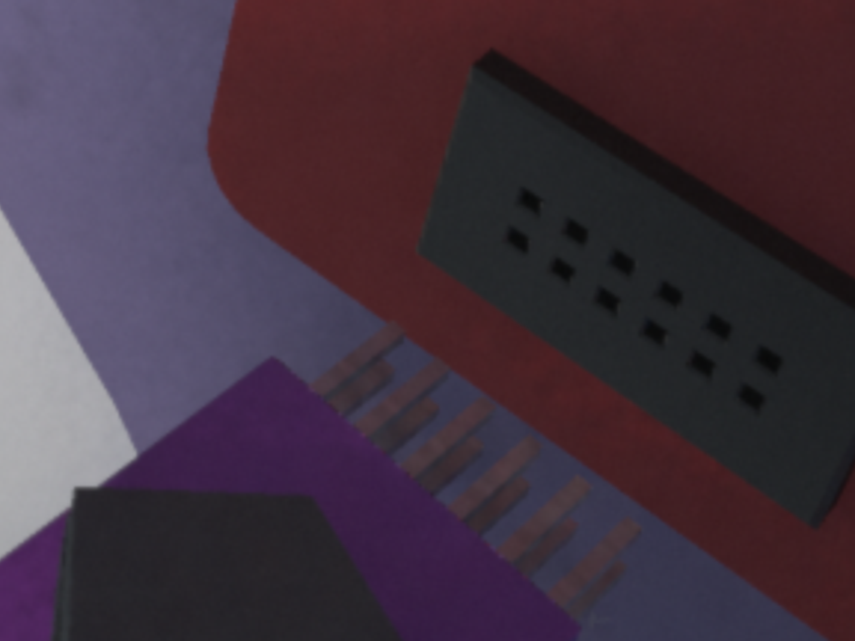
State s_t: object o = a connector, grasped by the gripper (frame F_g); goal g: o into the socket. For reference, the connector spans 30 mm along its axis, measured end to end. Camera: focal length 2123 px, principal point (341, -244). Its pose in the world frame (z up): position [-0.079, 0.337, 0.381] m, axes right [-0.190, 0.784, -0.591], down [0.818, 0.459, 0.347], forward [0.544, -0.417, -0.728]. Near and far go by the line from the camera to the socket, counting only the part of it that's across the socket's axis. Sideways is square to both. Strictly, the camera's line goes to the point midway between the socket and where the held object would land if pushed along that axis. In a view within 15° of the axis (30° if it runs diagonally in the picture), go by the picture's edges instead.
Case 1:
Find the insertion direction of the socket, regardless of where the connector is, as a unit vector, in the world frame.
[0.00, 0.00, -1.00]
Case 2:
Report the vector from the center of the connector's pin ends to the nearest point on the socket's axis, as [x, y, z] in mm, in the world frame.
[-0.1, 0.0, 0.0]
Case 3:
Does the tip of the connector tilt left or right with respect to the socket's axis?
right
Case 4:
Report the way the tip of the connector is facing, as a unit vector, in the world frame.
[-0.04, 0.10, -0.99]
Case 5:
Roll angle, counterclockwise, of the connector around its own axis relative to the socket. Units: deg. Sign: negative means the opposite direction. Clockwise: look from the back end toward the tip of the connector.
0.8
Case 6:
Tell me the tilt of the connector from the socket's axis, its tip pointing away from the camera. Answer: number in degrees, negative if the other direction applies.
-3.8
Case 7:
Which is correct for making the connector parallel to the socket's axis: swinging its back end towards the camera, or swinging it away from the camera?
towards
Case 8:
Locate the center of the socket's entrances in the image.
(637, 299)
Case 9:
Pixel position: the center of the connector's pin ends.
(505, 445)
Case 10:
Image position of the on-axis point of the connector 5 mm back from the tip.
(427, 513)
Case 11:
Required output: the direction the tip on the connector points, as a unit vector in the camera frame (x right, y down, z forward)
[0.67, -0.33, 0.66]
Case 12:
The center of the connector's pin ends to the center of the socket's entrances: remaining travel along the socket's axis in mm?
11 mm
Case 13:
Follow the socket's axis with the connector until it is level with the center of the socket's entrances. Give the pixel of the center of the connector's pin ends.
(636, 301)
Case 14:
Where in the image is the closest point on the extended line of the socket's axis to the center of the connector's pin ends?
(505, 443)
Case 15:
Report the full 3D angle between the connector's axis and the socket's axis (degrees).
6.2°
